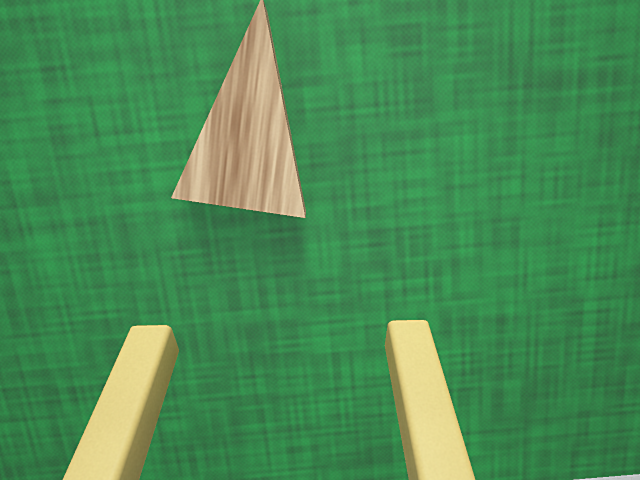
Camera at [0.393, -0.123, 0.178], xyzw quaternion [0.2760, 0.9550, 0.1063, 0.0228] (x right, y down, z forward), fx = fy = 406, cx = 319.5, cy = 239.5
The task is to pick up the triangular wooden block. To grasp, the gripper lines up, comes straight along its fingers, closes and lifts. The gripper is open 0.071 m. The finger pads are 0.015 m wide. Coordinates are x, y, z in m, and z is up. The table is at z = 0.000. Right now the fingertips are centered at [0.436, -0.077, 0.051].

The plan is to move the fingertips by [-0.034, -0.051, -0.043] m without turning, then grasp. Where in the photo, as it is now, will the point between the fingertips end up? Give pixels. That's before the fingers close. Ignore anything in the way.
[290, 151]

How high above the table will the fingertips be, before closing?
0.007 m

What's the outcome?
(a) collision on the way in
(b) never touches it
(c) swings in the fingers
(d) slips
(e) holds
a
